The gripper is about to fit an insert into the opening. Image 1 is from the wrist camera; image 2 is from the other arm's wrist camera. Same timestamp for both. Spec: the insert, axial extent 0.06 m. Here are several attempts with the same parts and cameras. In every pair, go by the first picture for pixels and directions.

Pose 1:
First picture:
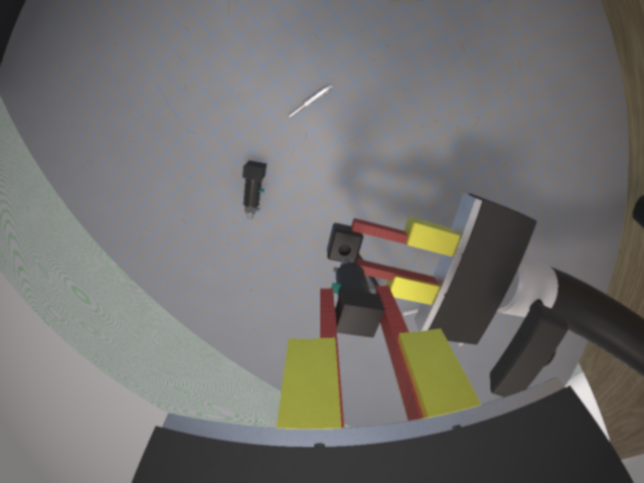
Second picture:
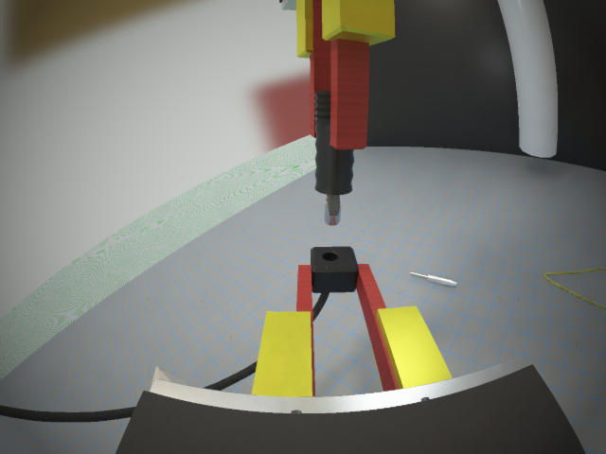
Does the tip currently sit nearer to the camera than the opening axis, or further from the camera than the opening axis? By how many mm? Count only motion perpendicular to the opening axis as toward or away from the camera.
0.0 mm
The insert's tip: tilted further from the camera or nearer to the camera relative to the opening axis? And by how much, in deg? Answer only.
0.0°
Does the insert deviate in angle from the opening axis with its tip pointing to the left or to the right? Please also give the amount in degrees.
0.0°
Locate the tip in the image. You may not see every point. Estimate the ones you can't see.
[347, 262]
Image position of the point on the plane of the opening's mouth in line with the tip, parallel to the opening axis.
[344, 250]
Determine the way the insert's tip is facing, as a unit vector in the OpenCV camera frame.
[-0.01, -0.36, 0.93]

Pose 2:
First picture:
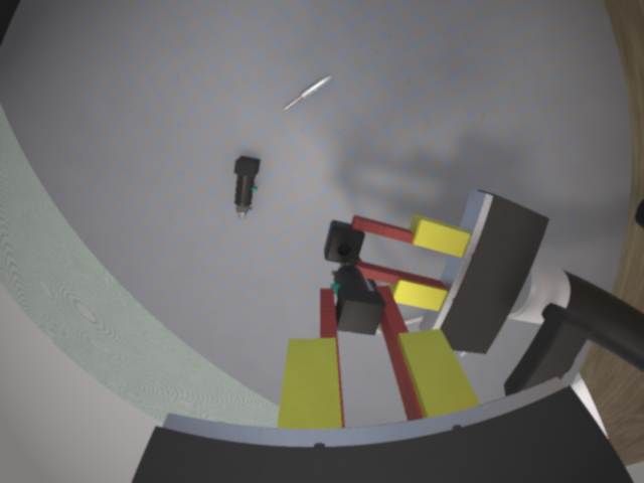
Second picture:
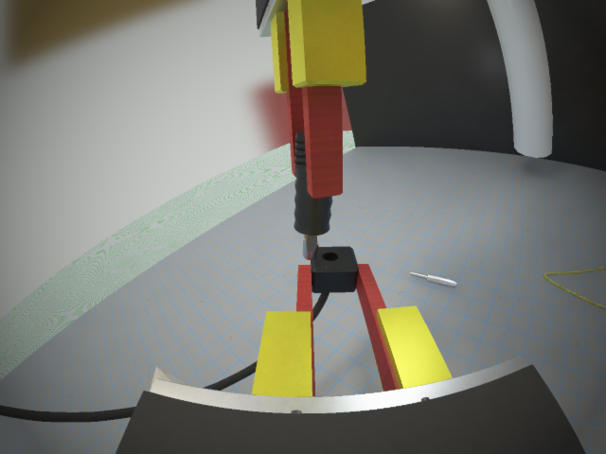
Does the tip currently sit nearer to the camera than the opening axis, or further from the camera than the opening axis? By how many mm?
Further, 10.7 mm
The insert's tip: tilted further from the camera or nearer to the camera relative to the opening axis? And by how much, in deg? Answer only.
Further, 2.2°
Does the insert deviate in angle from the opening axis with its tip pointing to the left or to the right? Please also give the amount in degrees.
Left, 1.5°
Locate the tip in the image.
[344, 267]
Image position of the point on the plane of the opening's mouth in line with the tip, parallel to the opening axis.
[344, 266]
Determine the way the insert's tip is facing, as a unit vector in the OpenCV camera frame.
[-0.04, -0.28, 0.96]

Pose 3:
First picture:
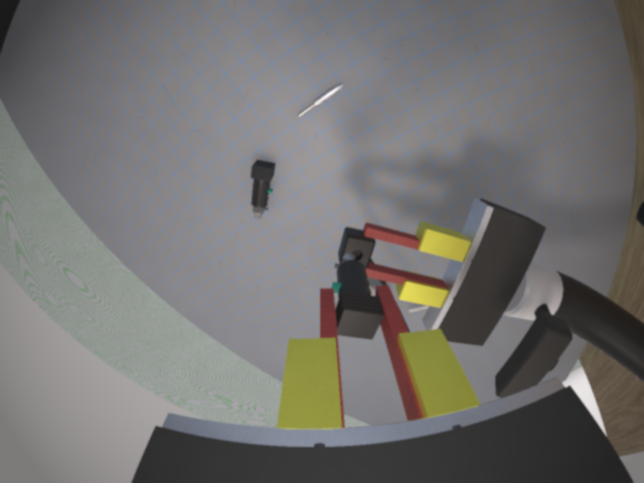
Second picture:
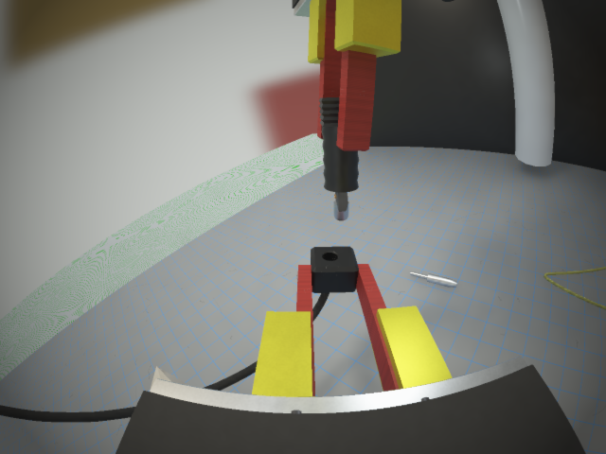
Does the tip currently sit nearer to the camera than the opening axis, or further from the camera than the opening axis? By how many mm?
Nearer, 9.1 mm
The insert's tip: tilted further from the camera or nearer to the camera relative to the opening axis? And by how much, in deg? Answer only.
Nearer, 2.9°
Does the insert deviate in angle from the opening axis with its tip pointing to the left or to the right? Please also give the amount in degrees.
Right, 1.3°
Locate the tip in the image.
[348, 257]
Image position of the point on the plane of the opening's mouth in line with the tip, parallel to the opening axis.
[346, 245]
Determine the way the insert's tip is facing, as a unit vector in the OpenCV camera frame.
[0.01, -0.45, 0.89]

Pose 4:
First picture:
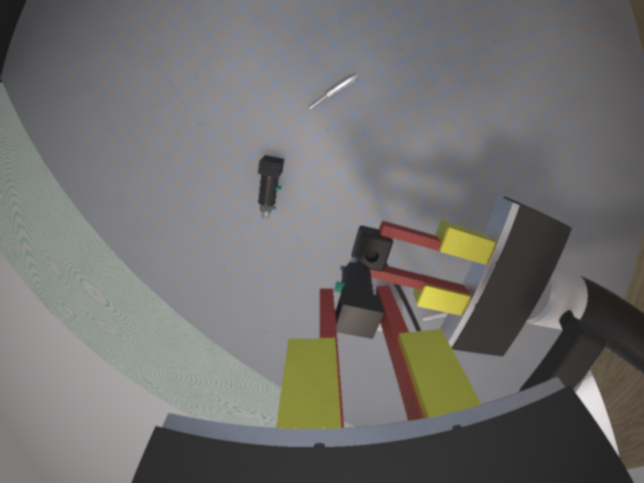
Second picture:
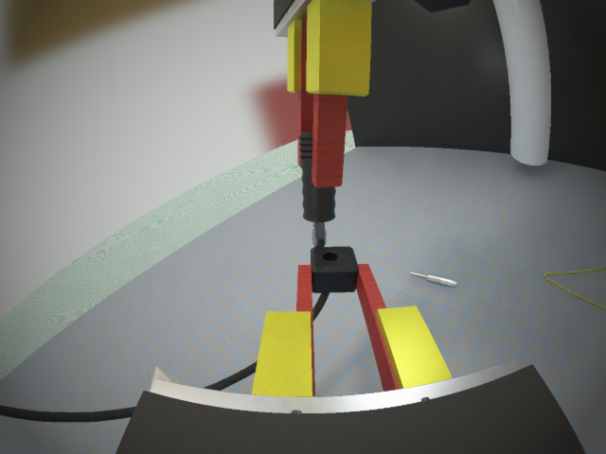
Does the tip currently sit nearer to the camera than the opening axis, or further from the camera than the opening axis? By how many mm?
0.0 mm
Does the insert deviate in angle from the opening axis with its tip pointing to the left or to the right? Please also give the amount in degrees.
Right, 3.1°
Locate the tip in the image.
[355, 261]
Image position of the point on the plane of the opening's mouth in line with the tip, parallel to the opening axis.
[355, 260]
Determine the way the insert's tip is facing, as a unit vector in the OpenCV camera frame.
[0.09, -0.38, 0.92]

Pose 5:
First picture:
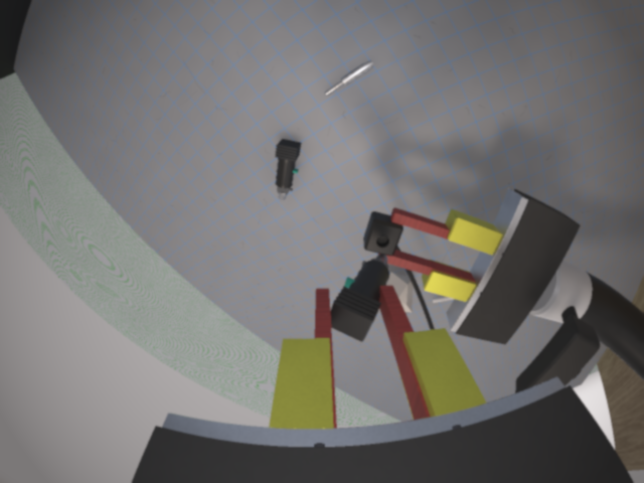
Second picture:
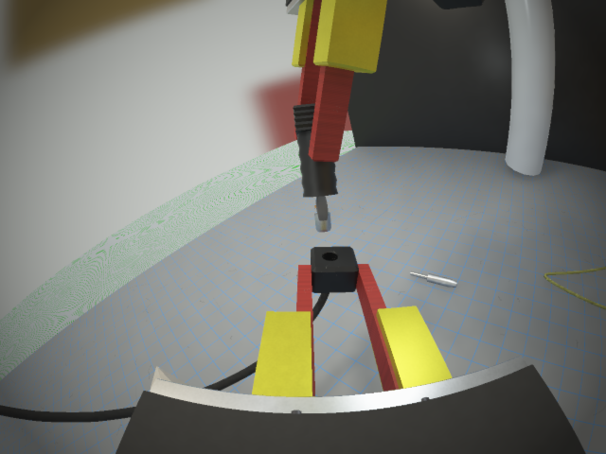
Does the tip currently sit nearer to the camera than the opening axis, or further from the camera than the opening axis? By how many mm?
Further, 3.1 mm
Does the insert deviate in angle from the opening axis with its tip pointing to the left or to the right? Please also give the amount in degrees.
Right, 19.1°
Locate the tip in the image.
[382, 258]
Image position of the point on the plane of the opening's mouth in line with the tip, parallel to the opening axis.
[380, 246]
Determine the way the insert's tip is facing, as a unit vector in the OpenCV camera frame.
[0.43, -0.44, 0.79]

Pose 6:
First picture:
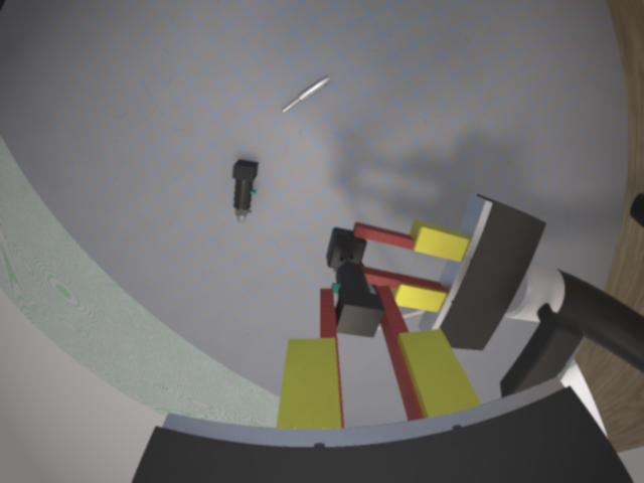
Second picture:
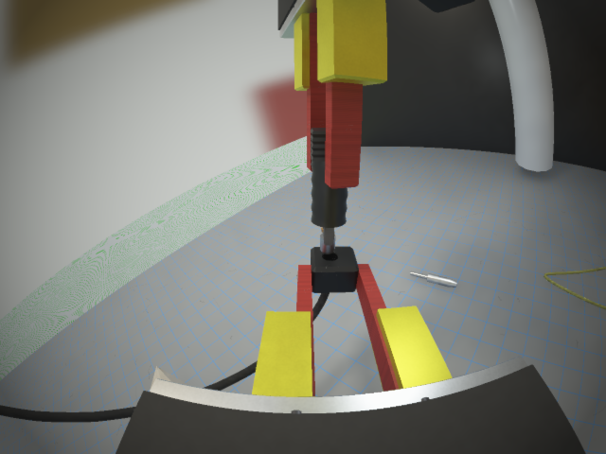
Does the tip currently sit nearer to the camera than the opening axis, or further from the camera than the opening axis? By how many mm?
Further, 1.7 mm
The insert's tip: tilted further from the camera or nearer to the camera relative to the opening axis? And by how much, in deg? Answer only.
Further, 1.3°
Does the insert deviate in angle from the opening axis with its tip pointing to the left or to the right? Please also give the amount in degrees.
Right, 2.1°
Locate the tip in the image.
[347, 262]
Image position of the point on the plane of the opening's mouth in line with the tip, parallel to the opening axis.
[346, 260]
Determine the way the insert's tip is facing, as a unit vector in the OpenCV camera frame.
[-0.01, -0.36, 0.93]
